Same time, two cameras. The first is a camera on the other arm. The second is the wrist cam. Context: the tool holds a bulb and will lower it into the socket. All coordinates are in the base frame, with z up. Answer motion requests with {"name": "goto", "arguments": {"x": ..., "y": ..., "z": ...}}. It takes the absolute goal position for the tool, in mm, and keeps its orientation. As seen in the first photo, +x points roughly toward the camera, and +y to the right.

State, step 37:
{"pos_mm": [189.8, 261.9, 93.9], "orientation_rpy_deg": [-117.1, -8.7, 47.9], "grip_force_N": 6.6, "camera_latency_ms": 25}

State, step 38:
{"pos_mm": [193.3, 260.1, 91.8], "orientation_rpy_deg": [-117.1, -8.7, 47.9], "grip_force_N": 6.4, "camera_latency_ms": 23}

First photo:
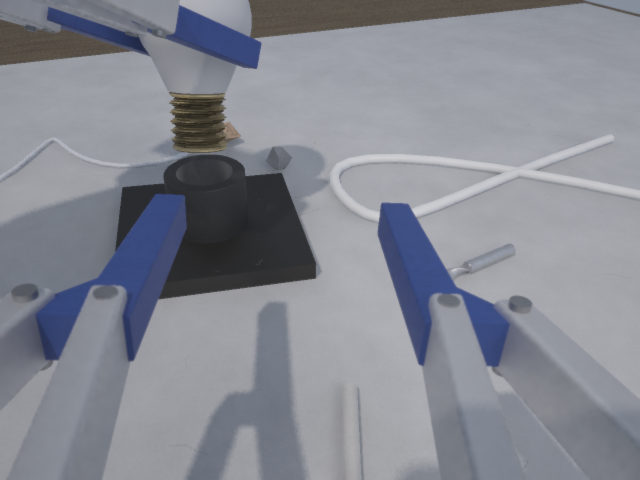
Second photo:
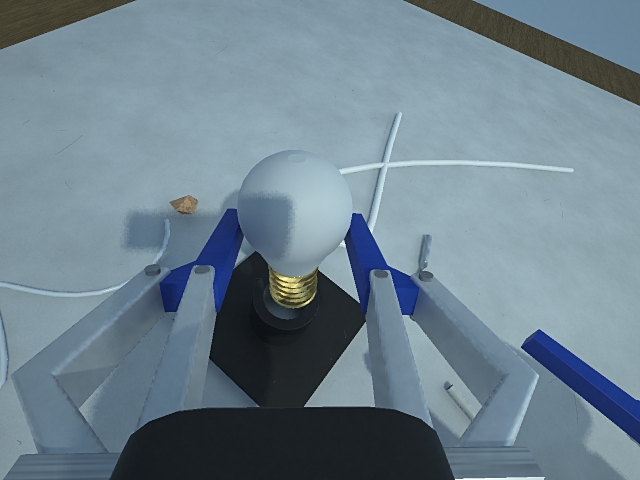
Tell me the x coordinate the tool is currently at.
193.3 mm
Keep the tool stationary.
{"name": "goto", "arguments": {"x": 193.3, "y": 260.1, "z": 91.8}}
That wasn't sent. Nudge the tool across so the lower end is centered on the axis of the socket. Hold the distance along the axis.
{"name": "goto", "arguments": {"x": 190.7, "y": 260.6, "z": 91.8}}
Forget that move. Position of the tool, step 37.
[189.8, 261.9, 93.9]
